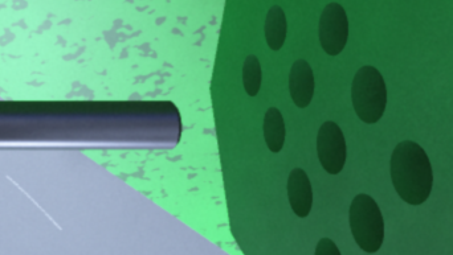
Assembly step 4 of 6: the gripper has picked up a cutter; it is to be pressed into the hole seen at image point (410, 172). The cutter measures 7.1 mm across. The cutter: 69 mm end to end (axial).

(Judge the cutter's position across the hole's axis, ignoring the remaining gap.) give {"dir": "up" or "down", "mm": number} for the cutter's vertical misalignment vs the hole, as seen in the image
{"dir": "up", "mm": 6.6}
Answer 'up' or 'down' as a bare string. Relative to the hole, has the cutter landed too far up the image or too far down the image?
up
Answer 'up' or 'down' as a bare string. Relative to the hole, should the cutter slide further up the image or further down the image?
down
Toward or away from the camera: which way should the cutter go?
Toward the camera
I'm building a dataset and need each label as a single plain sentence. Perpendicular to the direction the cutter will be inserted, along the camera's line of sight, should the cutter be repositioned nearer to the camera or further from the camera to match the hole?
It should be repositioned nearer to the camera.
